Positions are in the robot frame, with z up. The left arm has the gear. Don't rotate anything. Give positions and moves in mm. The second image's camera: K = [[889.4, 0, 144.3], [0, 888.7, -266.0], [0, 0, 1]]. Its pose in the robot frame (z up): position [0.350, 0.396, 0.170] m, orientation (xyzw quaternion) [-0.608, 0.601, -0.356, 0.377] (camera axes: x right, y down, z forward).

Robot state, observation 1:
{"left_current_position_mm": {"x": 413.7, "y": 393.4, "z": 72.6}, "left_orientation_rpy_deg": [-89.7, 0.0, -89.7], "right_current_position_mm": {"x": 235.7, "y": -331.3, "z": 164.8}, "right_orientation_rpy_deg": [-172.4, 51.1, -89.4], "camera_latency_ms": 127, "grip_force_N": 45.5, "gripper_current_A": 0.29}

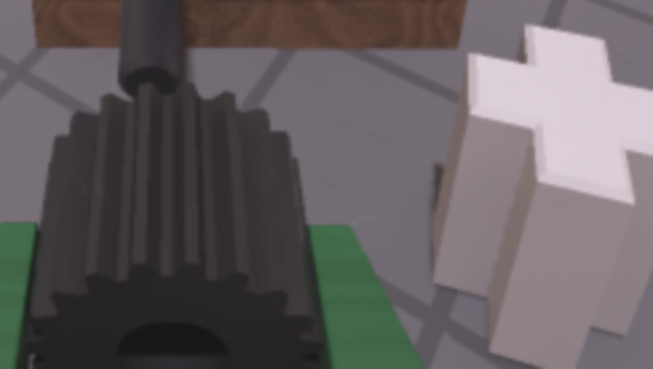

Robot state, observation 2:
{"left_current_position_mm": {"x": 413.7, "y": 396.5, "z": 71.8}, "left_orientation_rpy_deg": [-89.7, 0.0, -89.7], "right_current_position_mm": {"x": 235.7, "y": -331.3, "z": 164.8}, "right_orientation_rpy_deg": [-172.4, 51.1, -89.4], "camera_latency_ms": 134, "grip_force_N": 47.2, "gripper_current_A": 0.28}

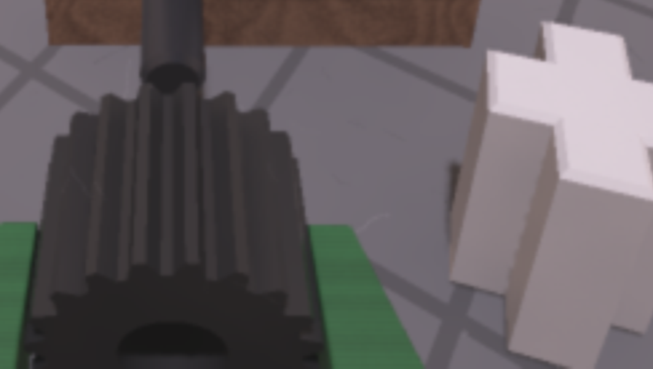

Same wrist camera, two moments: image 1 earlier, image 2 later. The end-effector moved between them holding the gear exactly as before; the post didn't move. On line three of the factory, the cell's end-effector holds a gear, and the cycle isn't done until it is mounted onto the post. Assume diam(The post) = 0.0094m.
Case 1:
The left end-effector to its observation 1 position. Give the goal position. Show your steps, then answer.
Now at {"x": 413.7, "y": 396.5, "z": 71.8}
Move by {"x": 0.0, "y": -3.1, "z": 0.8}
x: 413.7 + 0.0 = 413.7
y: 396.5 - 3.1 = 393.4
z: 71.8 + 0.8 = 72.6
=> {"x": 413.7, "y": 393.4, "z": 72.6}

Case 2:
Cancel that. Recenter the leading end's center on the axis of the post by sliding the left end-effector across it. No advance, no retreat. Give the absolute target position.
{"x": 413.7, "y": 396.5, "z": 70.1}

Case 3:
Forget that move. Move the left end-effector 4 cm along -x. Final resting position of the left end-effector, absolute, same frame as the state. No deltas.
{"x": 373.7, "y": 396.5, "z": 71.8}
